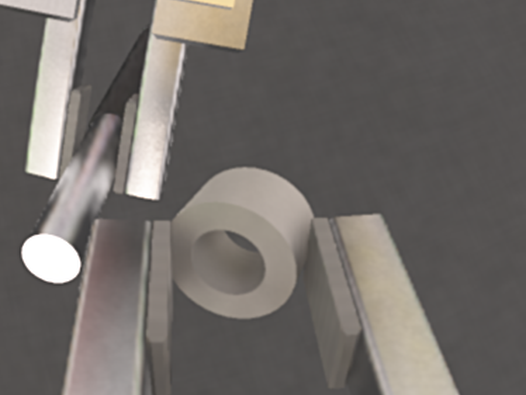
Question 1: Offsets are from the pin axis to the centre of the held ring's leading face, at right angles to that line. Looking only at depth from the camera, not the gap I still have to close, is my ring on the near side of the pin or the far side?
It's on the near side.

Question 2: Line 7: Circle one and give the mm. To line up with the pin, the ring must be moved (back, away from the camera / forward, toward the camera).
Back, away from the camera, 19 mm

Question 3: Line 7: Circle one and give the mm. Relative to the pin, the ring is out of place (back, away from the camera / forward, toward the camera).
Forward, toward the camera, 19 mm

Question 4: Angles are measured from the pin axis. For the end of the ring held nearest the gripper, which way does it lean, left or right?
left

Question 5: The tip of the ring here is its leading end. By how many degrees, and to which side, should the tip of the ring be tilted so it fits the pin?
19° to the left

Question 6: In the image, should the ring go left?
Yes

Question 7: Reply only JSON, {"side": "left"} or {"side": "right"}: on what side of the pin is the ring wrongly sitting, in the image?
{"side": "right"}

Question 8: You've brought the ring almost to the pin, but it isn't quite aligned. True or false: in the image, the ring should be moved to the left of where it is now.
True
